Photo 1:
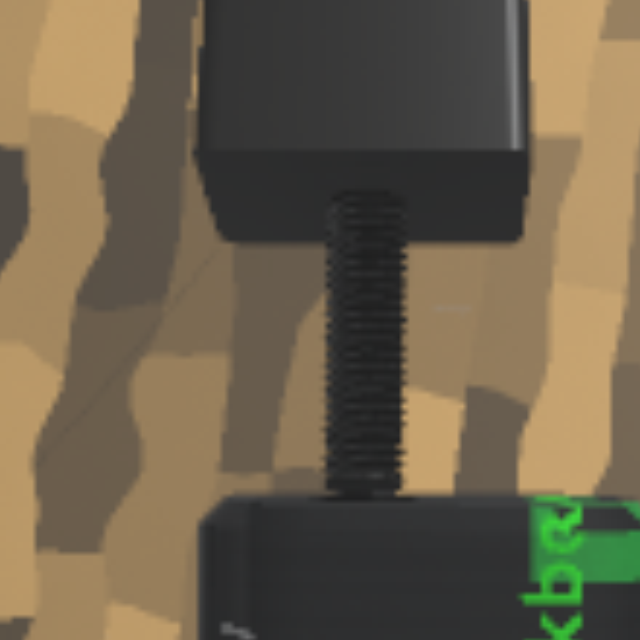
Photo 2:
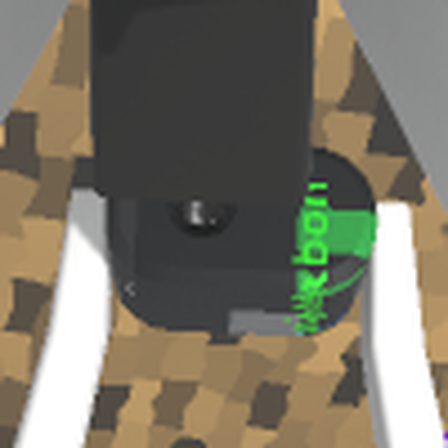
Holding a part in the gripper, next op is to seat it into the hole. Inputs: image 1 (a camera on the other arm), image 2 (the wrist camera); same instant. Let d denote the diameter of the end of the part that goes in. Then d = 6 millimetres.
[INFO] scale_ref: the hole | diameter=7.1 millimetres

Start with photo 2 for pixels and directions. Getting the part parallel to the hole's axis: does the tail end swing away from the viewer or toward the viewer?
toward
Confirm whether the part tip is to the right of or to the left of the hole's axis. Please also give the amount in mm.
0.0 mm
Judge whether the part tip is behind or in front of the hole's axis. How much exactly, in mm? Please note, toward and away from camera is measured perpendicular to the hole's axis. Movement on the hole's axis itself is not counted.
in front, 0.2 mm
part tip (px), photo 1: (364, 487)
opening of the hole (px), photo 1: (364, 497)
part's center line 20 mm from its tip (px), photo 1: (366, 216)
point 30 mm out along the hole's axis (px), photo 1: (367, 72)
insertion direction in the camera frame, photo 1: [-0.01, 1.00, 0.07]
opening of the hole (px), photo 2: (201, 204)
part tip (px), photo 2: (201, 203)
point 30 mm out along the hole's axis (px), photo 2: (203, 124)
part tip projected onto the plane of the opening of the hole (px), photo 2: (201, 205)
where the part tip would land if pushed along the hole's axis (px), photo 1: (363, 498)
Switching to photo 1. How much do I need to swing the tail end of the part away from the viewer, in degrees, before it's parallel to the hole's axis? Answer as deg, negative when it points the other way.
-13.6
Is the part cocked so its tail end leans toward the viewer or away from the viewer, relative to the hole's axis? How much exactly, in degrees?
away, 13.6°
